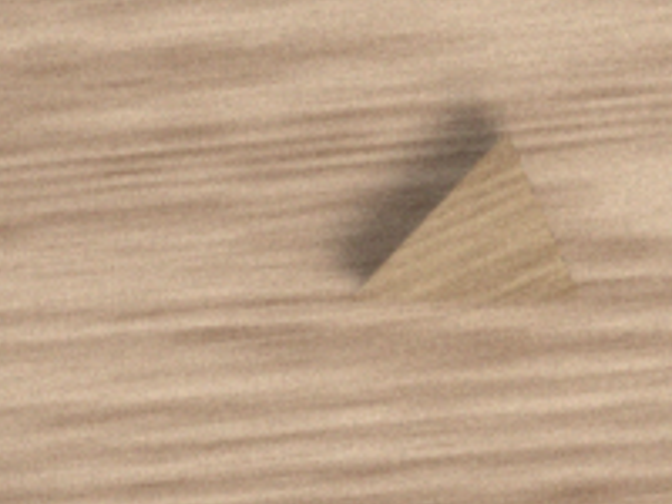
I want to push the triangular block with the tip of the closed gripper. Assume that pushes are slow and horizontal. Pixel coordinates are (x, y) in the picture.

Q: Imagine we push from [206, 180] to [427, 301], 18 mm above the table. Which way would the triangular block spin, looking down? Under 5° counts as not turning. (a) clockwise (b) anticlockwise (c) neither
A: b

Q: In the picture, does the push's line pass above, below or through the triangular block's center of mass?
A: Below it

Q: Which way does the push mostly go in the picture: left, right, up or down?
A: right
